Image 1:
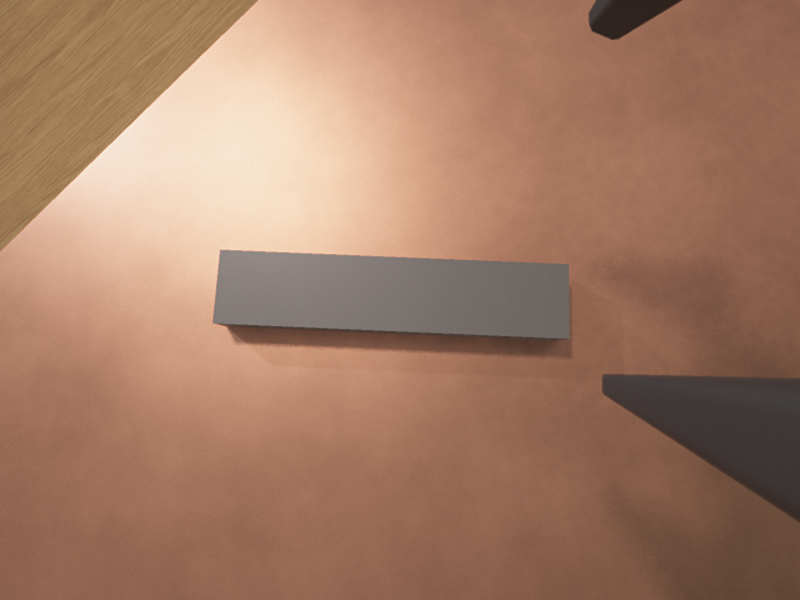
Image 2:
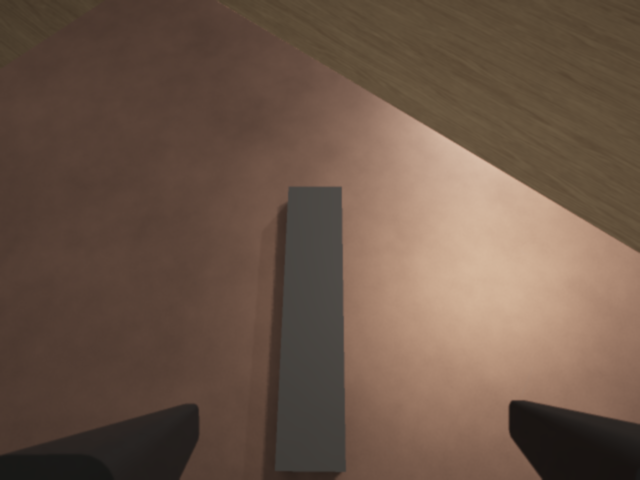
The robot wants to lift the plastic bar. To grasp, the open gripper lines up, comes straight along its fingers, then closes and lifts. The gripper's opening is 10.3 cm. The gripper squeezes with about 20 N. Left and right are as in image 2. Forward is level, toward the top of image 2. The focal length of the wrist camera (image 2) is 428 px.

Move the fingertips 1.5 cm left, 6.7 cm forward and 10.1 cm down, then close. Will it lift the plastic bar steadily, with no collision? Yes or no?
Yes
